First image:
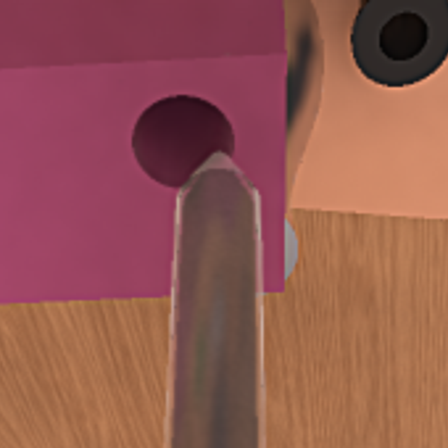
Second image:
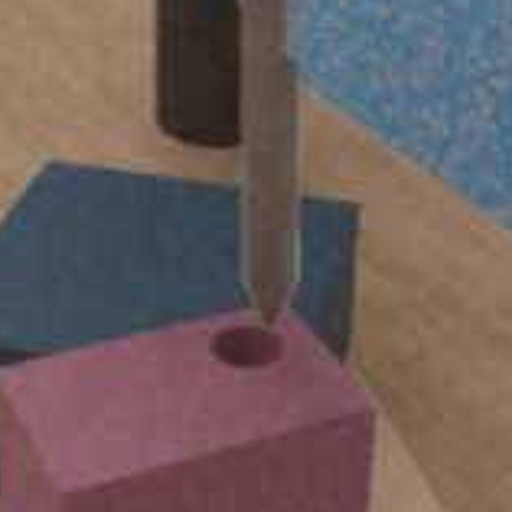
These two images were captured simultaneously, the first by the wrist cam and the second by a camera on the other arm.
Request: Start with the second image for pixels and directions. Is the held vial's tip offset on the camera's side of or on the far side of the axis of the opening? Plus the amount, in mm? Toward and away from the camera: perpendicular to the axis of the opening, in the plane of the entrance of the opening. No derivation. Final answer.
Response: 2.2 mm to the far side
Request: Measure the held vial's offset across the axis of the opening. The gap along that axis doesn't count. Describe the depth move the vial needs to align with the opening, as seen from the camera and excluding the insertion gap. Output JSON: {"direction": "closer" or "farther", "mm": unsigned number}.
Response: {"direction": "closer", "mm": 2.2}
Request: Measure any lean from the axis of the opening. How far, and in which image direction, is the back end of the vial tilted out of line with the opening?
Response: 2° to the left
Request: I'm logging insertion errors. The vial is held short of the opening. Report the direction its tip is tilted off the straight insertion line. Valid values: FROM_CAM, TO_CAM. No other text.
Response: TO_CAM
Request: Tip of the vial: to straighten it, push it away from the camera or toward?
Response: Away
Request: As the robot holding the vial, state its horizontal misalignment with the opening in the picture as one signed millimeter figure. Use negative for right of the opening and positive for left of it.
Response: -4.8 mm
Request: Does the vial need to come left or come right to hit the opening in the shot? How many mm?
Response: Left, 4.8 mm
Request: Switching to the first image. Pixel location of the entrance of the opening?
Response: x=183, y=144
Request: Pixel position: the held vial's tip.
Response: x=219, y=161
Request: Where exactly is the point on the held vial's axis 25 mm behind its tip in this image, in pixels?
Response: x=217, y=273
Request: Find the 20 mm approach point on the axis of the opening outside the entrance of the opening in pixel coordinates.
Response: x=181, y=234
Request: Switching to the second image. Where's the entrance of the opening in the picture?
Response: x=246, y=346
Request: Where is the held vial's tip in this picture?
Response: x=270, y=324
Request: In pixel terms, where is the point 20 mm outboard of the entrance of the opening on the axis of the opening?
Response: x=248, y=264
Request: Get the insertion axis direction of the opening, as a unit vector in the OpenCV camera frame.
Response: [-0.04, 0.90, 0.44]
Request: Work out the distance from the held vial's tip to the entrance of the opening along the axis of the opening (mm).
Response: 4.2
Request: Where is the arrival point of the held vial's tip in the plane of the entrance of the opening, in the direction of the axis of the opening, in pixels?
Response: x=269, y=341
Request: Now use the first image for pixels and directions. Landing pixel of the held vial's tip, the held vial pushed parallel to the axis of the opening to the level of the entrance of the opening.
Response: x=219, y=143
